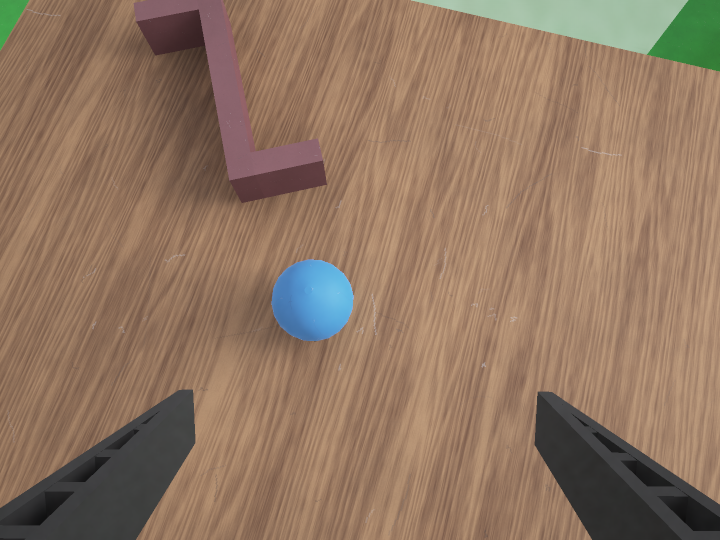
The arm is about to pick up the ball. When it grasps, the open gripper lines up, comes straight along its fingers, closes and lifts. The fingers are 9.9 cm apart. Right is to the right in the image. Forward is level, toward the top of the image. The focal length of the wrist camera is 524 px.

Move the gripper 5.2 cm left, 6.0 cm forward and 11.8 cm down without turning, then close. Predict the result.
It's held firmly, and lifts cleanly.

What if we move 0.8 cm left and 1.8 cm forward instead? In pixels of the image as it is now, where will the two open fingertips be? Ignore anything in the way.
(172, 354) and (503, 356)

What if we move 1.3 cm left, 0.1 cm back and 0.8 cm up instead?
(139, 421) and (499, 423)
